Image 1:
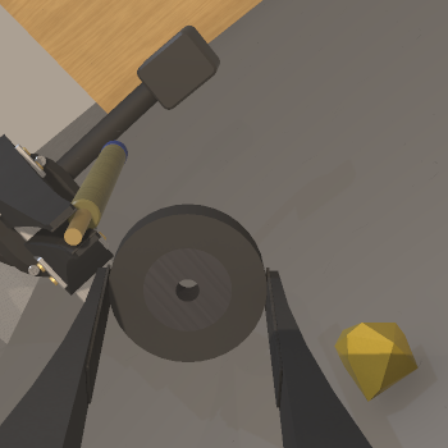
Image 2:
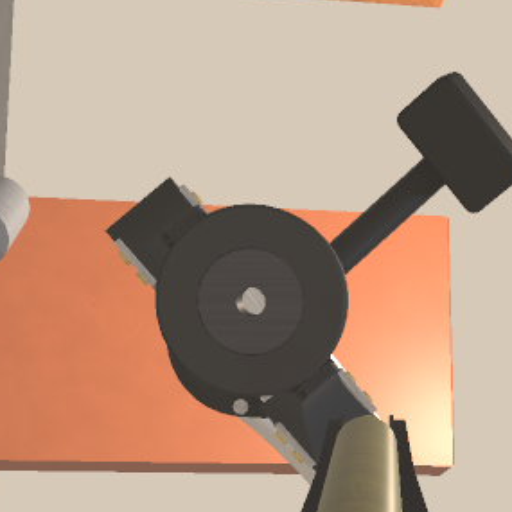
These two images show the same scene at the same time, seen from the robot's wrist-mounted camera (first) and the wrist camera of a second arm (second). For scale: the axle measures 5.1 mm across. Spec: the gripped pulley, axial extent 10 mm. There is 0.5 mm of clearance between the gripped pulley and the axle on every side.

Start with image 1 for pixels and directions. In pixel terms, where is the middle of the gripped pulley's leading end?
(188,276)

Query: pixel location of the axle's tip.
(73,236)

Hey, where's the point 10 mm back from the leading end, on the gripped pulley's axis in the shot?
(187,290)

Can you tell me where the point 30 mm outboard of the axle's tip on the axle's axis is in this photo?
(55,272)

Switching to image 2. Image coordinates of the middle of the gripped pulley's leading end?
(250,301)

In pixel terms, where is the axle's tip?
(367,428)

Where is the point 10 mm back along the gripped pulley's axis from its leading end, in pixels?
(256,300)

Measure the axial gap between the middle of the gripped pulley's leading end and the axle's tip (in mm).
22 mm

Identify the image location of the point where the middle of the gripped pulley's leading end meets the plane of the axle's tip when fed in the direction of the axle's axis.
(237,305)

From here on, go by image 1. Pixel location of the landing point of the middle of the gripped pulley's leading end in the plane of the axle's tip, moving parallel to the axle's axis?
(189,250)

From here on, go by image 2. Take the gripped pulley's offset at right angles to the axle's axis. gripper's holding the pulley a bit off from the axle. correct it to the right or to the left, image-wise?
to the right

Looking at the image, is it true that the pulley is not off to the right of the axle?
Yes

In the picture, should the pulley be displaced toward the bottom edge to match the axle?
Yes

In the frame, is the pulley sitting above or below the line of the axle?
Above

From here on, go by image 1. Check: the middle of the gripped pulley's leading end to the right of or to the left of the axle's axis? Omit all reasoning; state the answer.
right
